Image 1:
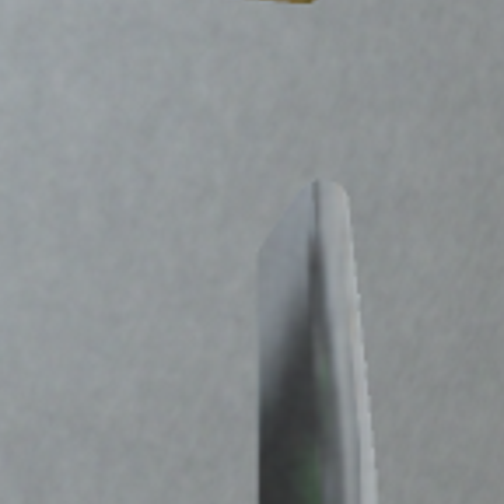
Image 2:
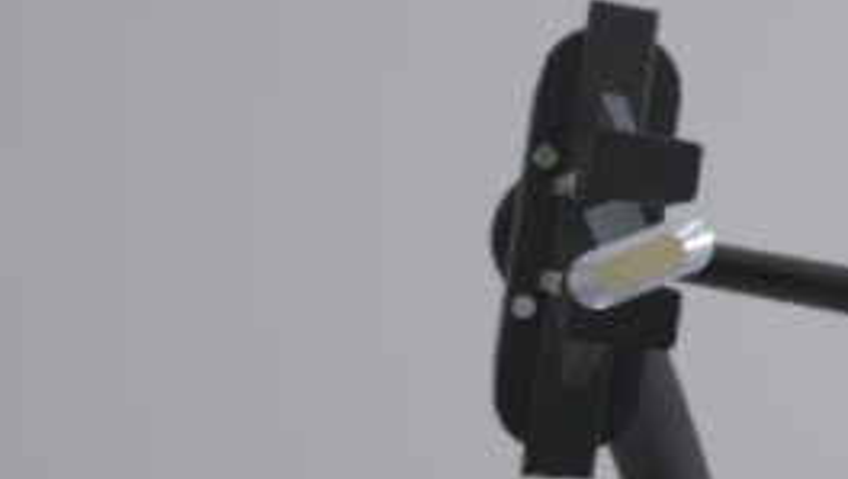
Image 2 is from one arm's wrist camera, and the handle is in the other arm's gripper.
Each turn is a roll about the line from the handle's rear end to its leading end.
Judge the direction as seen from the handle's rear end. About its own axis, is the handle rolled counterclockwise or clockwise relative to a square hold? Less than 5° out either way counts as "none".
Clockwise
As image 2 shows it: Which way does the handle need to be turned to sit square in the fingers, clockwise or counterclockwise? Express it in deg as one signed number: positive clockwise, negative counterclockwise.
30.4
